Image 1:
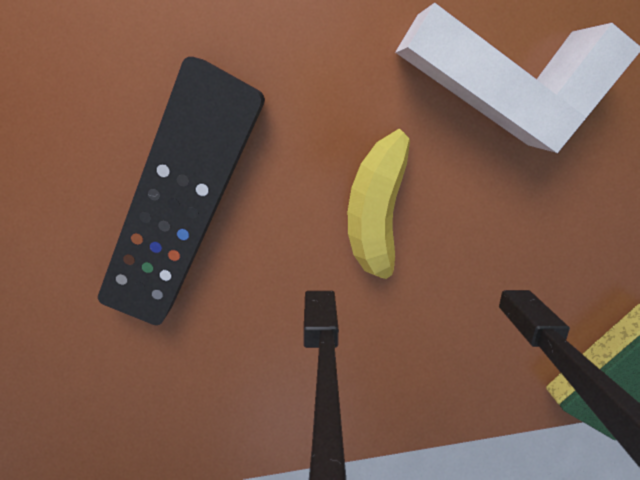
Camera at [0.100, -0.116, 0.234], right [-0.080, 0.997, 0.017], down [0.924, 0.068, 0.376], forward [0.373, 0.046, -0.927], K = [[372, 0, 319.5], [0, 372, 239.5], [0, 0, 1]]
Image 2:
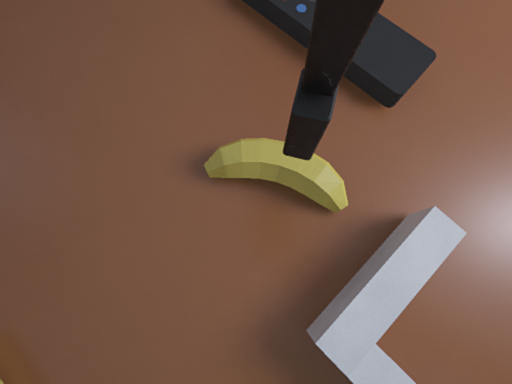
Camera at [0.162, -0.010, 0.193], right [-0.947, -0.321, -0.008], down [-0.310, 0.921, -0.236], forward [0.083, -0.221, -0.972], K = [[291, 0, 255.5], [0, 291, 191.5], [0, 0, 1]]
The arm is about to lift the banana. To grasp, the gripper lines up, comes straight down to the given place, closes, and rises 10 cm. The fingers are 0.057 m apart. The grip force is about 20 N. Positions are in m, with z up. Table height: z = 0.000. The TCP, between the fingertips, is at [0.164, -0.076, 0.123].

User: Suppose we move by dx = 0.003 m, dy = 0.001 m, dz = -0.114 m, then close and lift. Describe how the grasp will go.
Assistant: It's held firmly, and lifts cleanly.

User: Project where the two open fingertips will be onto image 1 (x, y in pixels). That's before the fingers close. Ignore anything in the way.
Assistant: [326, 208] and [416, 208]

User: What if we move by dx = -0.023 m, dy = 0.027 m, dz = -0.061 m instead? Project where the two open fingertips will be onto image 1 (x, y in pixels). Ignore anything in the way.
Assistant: [389, 193] and [508, 194]

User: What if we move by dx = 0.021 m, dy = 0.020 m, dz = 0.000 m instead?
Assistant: [383, 352] and [537, 351]

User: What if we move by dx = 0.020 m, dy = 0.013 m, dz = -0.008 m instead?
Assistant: [362, 334] and [508, 333]

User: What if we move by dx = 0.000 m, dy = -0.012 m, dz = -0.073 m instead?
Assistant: [304, 224] and [412, 224]

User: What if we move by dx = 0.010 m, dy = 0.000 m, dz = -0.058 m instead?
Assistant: [326, 256] and [440, 256]

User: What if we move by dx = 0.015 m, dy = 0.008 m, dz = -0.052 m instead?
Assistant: [341, 271] and [457, 271]

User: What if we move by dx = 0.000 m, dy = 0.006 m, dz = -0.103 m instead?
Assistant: [335, 209] and [430, 209]

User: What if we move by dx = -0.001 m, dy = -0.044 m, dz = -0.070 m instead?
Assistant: [242, 220] and [353, 220]
